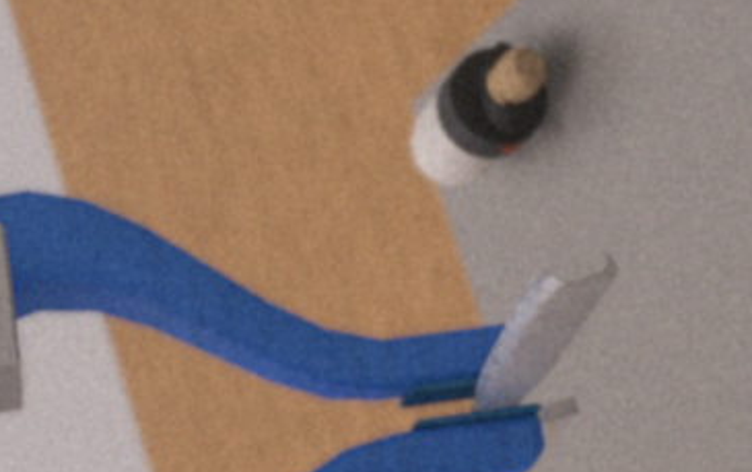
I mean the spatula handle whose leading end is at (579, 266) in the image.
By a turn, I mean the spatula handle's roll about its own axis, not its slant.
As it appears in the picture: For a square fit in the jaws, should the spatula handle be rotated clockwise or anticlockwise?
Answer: Clockwise

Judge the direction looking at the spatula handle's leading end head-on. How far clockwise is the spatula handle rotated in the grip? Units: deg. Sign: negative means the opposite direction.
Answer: -10

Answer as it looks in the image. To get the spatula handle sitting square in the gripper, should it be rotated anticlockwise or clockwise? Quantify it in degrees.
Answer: Clockwise, 10°

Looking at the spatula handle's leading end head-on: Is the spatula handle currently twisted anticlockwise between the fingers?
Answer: Yes

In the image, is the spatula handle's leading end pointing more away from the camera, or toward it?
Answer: Toward
